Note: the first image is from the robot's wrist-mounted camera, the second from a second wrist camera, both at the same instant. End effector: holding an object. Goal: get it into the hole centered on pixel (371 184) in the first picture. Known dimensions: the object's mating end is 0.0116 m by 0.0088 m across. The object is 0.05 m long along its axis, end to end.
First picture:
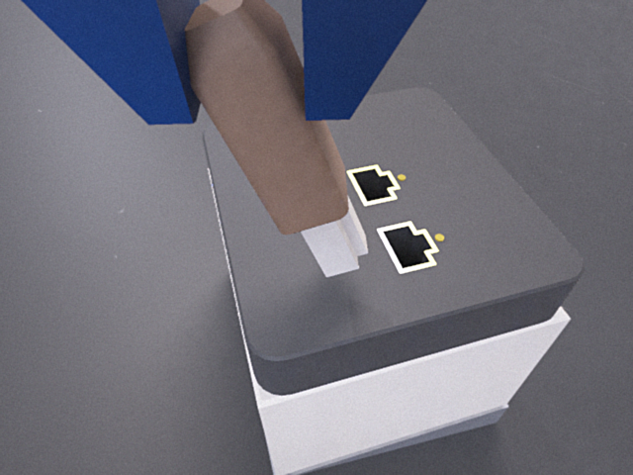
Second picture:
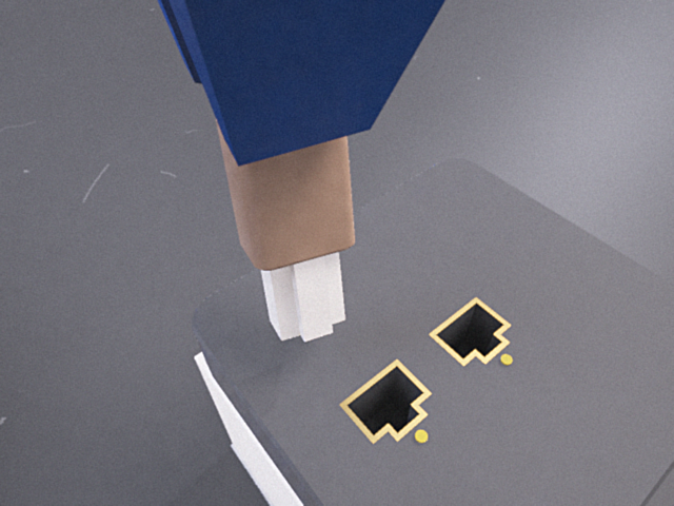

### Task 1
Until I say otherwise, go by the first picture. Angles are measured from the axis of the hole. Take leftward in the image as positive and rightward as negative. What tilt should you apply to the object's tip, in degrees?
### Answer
21°

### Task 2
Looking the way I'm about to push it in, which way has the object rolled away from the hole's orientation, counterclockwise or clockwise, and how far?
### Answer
Clockwise, 14°.

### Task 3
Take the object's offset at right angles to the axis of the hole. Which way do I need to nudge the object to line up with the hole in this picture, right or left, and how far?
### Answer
Right, 5.6 mm

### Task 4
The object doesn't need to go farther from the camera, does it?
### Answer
Yes, it does.
